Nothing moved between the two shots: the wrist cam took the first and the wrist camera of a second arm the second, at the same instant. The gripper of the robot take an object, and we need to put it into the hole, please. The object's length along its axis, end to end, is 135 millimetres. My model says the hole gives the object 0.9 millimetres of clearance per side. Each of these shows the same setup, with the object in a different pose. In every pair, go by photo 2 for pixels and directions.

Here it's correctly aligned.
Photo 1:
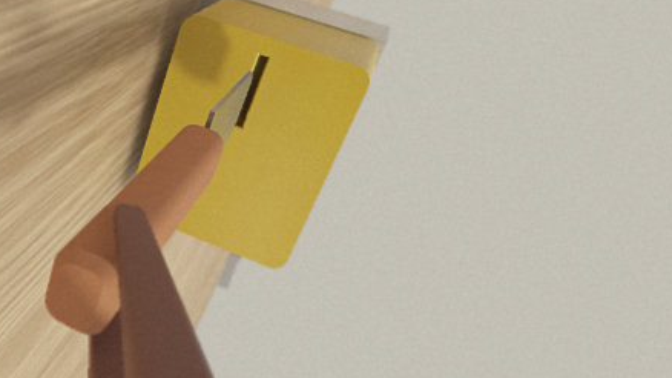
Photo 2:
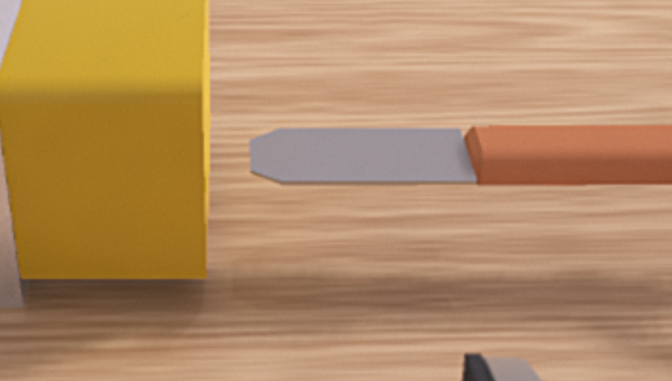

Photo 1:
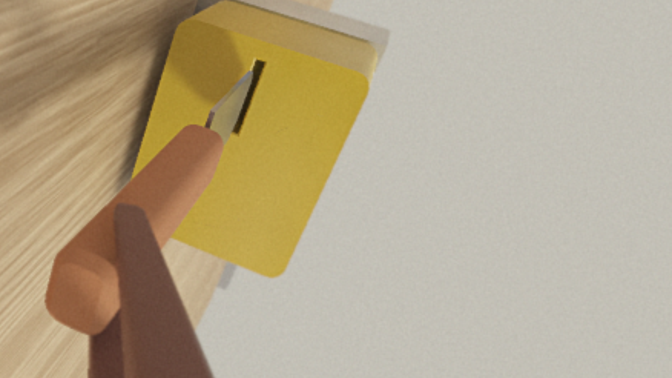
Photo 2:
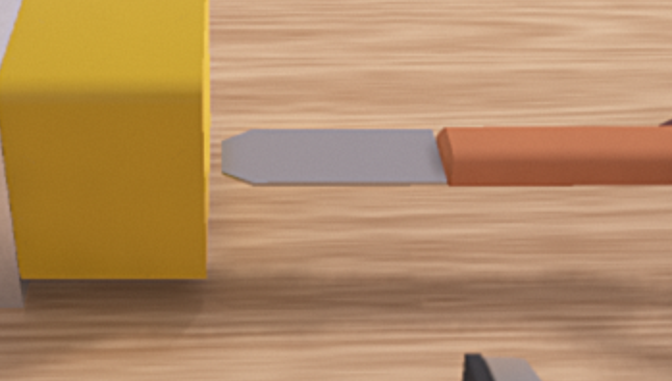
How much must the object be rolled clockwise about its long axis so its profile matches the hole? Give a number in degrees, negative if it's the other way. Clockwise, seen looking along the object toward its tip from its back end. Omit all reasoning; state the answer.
0
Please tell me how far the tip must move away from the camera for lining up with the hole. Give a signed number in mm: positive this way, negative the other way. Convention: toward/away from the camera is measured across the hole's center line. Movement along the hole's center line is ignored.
0
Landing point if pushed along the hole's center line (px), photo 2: [206, 157]

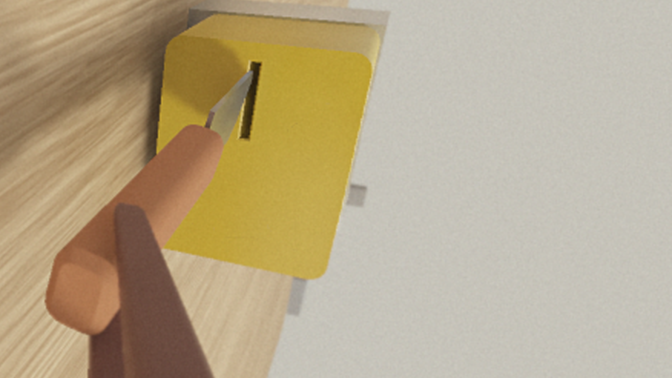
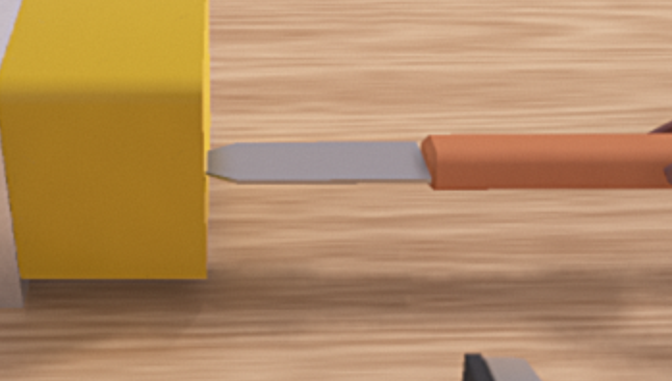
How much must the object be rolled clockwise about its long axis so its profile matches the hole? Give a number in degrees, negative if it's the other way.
-12
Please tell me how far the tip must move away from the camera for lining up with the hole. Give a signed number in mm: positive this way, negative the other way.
-1
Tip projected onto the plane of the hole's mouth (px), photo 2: [206, 162]
